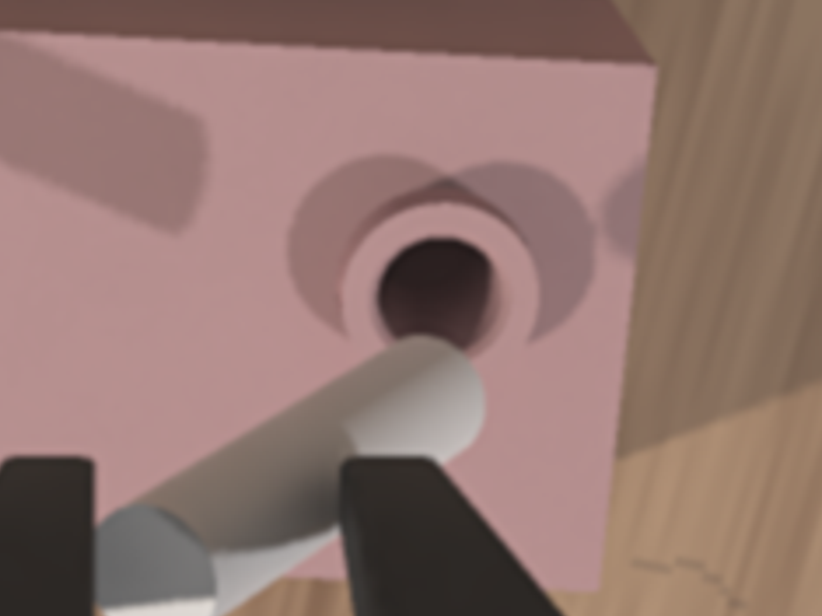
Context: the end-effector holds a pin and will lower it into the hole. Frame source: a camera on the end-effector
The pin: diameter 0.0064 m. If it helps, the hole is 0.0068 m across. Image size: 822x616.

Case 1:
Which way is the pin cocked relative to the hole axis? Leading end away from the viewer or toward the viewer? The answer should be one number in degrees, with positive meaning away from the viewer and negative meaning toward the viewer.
+11
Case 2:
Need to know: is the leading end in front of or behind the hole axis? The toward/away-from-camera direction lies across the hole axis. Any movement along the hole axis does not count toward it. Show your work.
Leading end at [426, 397], hole at [440, 298]
Gap along the axis ≈ 9.9 mm
Pushed straight in, it lands at [409, 337]
Its miss has a component of 28.5 px away from the viewer
Scale that way ≈ 17.84 px/mm
Offset = 28.5 / 17.84 = 1.6 mm
Answer: behind
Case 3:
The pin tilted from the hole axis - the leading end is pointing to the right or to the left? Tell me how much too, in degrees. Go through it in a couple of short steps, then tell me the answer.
Leading end at [426, 397]
20 mm back along its center line: [247, 512]
If it were straight, that would be at [466, 541]
The difference has a component of 202.5 px to the left
At about 22.12 px/mm, that's 202.5 / 22.12 = 9.2 mm
Its back end leans asin(9.2 / 20) = 27° that way, so its leading end points to the right
Answer: 27° right
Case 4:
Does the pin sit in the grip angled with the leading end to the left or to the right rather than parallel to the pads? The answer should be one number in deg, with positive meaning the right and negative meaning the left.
+29
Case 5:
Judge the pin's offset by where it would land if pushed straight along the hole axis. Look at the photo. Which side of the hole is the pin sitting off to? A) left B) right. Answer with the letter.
A
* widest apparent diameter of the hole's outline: 127 px
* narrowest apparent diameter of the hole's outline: 120 px
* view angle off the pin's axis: 29°
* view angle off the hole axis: 18°
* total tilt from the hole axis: 29°
